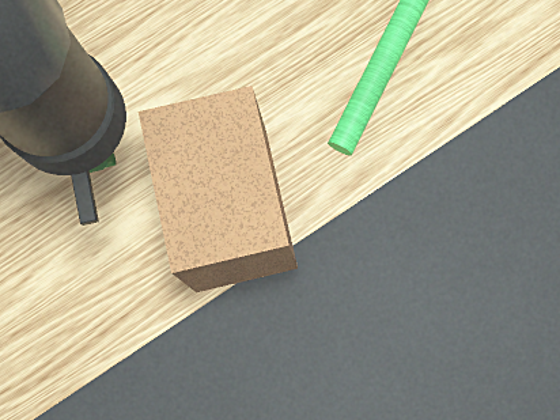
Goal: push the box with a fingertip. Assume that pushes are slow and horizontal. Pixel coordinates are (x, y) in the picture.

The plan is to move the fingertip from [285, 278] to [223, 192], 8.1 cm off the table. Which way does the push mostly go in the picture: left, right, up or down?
up

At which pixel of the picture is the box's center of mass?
[222, 194]

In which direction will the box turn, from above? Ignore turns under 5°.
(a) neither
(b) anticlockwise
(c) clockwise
a
